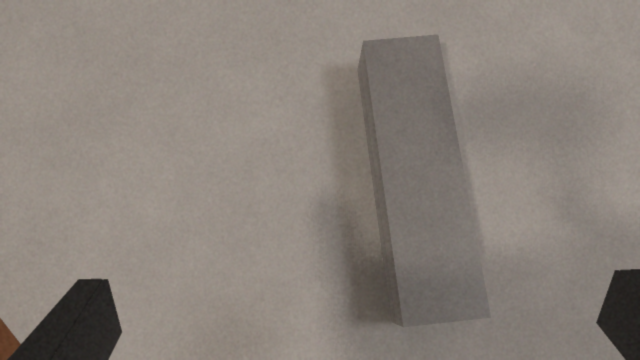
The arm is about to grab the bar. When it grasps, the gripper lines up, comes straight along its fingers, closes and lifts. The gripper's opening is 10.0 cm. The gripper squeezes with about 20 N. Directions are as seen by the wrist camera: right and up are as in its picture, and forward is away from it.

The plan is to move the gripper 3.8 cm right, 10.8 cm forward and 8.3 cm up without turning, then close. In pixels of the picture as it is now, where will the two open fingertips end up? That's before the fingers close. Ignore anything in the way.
(312, 50) and (535, 49)

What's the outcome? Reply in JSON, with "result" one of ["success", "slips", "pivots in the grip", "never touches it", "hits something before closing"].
{"result": "never touches it"}
